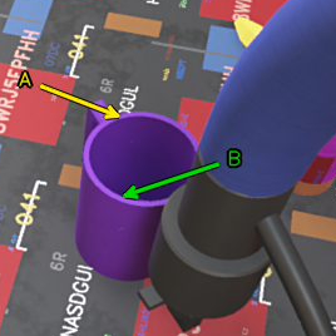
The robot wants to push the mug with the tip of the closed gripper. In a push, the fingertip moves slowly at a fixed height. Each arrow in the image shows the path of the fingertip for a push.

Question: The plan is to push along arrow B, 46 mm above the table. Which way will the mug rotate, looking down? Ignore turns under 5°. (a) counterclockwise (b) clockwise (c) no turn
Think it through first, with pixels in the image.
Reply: The push goes from [217, 164] to [125, 195].
In the image, it goes mostly left.
The center of mass is at [128, 199].
The push's line passes through the center of mass.
Pushing left, through the center of mass, slides it with almost no turn.
Answer: c
